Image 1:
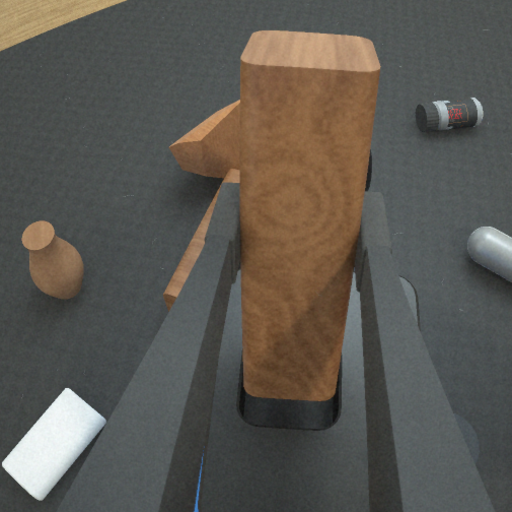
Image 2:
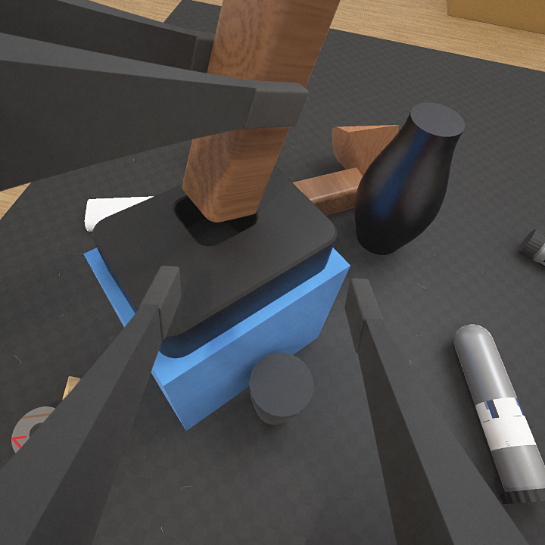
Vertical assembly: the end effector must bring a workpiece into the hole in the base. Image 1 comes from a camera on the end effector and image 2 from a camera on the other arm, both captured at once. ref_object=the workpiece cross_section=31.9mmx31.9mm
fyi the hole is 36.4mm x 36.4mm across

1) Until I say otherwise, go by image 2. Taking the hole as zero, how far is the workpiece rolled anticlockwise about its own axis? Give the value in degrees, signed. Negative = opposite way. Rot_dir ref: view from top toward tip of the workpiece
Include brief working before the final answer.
Across its tip, its midline runs from (194, 203) to (243, 194)
Matched to the hole, that would run from (194, 203) to (243, 194)
So it's rolled about 0°
Answer: 0
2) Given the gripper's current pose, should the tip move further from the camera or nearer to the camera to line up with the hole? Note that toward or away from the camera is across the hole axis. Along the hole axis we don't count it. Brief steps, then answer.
Image 2: tip at (219, 198), hole at (215, 212)
Image 1: tip at (291, 364), hole at (290, 380)
Let g be the gap along the axis, d the offset away from image 2's camera, and s the offset to the right in image 2
s ≈ 2.5 mm
In image 2 it looks 6.8 mm out along the axis: 0.67 g + 0.75 d - 0.01 s = 6.8
In image 1 it looks -0.1 mm across the axis (right is positive): -0.86 d + 0.51 s = -0.1
Solving: g = 8.4 mm, d = 1.6 mm
Answer: nearer
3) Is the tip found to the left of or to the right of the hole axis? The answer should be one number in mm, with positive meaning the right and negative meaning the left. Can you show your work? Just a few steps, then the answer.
Tip at (219, 198), hole at (215, 212)
Gap along the axis ≈ 8.4 mm
Pushed straight in, it lands at (220, 209)
Its miss has a component of 4.7 px to the right
Scale that way ≈ 1.85 px/mm
Offset = 4.7 / 1.85 = 2.5 mm
Answer: 2.5
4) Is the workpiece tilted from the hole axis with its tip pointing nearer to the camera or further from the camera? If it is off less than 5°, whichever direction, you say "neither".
nearer
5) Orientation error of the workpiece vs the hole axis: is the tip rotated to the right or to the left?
left
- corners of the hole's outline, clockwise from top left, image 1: (246, 333), (339, 339), (338, 428), (237, 422)
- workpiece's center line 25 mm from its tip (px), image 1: (294, 315)
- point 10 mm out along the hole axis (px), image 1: (291, 370)
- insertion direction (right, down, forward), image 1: [-0.06, 0.65, 0.76]
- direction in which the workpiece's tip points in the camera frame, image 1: [-0.07, 0.86, 0.51]
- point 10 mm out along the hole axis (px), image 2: (215, 199)
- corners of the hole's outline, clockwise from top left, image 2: (169, 204), (225, 179), (262, 219), (204, 249)
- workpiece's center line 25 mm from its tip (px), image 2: (232, 158)
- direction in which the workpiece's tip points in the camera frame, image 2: [-0.33, 0.66, 0.67]
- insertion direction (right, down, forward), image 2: [-0.08, 0.54, 0.84]
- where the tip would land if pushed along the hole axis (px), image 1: (290, 372)
